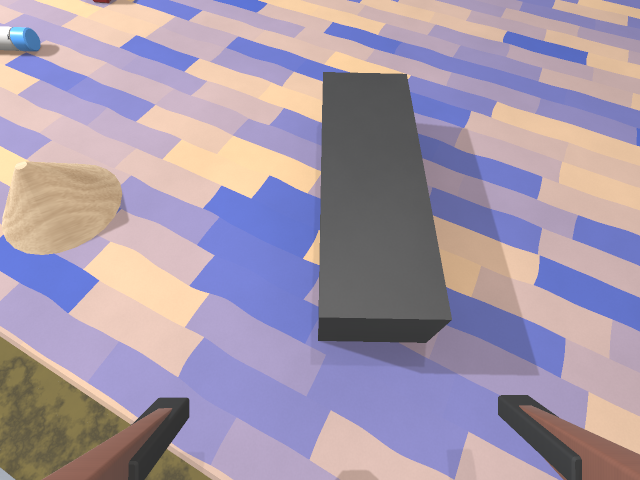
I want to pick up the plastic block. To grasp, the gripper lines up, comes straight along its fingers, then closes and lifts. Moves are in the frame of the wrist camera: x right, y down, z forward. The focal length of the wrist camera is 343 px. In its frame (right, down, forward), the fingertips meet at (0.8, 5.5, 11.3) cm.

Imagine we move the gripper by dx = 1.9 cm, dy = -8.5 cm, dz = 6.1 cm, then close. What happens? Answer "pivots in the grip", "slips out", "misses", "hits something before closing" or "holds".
slips out

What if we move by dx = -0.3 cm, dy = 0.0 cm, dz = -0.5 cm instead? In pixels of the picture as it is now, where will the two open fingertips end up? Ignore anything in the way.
(173, 414) and (494, 412)

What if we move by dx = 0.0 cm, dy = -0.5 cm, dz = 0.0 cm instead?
(190, 393) and (497, 391)

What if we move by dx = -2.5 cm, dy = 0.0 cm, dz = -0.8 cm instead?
(96, 420) and (429, 418)

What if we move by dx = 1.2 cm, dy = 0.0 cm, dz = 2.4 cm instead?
(243, 378) and (497, 376)
